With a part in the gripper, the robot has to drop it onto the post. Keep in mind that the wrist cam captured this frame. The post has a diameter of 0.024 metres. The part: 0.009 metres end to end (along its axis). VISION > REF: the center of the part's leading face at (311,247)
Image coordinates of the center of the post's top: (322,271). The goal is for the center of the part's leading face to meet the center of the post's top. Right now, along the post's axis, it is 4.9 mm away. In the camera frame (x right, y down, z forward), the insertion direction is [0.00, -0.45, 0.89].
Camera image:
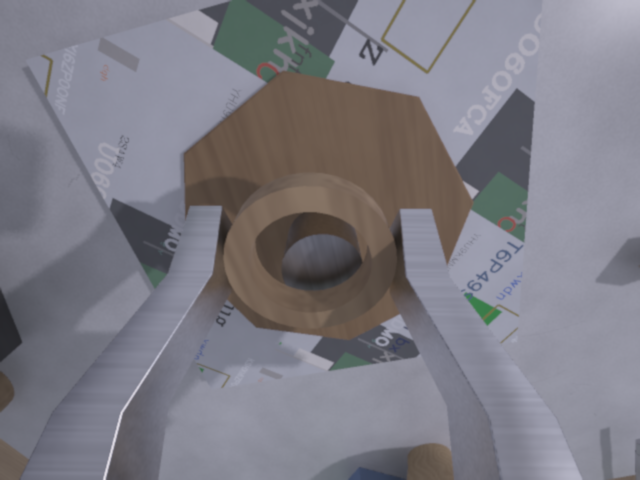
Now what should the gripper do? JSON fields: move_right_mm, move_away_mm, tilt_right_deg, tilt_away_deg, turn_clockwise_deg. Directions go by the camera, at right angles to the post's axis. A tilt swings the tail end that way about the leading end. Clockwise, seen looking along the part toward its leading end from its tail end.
{"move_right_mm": 3.2, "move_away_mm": 10.4, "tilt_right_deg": 0, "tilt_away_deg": -4, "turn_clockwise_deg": 0}
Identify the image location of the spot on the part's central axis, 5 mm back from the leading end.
(310,258)
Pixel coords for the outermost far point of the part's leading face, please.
(310,306)
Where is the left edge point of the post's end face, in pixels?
(281,270)
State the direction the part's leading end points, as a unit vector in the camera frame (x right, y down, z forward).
[0.00, -0.52, 0.86]
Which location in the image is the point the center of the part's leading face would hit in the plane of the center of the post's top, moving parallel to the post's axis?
(311,239)
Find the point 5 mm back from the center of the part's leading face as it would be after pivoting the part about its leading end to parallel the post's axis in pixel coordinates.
(310,257)
